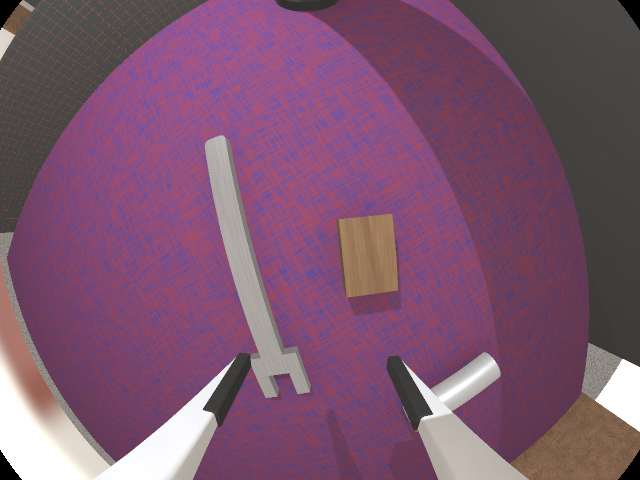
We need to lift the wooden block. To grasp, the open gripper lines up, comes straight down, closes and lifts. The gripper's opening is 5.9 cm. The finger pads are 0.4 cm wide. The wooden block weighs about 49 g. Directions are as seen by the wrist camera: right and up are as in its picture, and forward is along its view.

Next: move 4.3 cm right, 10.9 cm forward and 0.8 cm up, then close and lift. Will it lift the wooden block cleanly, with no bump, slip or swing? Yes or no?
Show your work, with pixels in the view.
Open fingertips: (334, 292) and (400, 291)
Their height above the table: 1.7 cm
Way in: clear.
The fingers overlap it by 1.3 cm from their tips.
They meet a corner or a slope.
That's too steep for friction to hold.
Answer: No

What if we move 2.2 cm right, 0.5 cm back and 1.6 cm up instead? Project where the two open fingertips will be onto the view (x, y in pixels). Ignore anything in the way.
(300, 334) and (441, 328)

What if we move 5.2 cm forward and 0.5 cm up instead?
(272, 314) and (365, 316)
